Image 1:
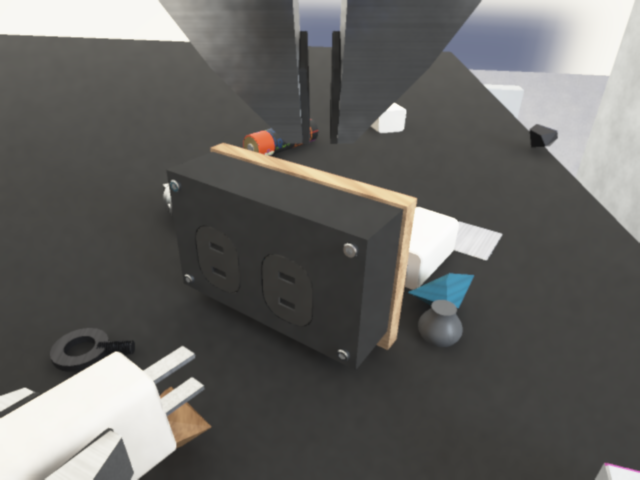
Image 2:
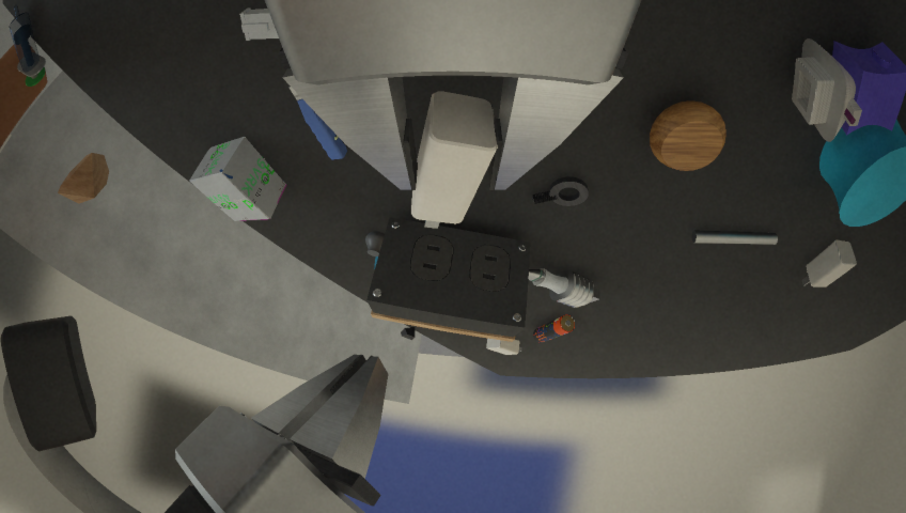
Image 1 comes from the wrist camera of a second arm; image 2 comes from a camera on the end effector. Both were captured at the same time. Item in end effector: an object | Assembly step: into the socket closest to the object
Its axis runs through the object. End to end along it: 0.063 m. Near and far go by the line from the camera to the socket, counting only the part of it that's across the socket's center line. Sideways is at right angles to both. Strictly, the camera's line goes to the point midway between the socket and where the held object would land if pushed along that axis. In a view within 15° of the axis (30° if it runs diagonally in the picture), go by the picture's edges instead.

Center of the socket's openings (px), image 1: (286, 291)
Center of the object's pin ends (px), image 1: (194, 367)
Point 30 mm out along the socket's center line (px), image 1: (233, 334)
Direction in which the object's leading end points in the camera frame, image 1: [0.67, -0.40, 0.63]
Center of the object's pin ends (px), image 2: (431, 215)
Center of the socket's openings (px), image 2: (432, 256)
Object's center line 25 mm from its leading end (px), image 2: (441, 184)
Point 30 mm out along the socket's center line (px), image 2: (433, 232)
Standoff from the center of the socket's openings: 49.2 mm
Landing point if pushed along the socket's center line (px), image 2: (429, 258)
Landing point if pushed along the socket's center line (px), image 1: (289, 289)

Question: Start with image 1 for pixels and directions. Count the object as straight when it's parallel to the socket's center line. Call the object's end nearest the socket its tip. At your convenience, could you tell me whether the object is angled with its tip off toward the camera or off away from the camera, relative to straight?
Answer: Toward

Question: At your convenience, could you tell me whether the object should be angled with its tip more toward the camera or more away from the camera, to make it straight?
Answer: Away

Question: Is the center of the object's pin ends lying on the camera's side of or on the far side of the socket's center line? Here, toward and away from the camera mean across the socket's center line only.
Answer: Camera's side

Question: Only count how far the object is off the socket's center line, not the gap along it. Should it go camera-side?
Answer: No.

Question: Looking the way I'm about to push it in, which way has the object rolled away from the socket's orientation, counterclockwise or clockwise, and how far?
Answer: Counterclockwise, 9°.

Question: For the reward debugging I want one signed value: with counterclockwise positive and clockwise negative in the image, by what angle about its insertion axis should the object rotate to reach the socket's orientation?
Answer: -9°

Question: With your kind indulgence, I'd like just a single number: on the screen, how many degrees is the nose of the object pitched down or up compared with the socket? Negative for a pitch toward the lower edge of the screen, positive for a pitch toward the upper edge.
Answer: -5°

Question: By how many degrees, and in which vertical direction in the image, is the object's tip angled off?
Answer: 5° down

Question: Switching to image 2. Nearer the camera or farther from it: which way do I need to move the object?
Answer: Farther from it.

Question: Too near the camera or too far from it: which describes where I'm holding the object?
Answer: Too near the camera.
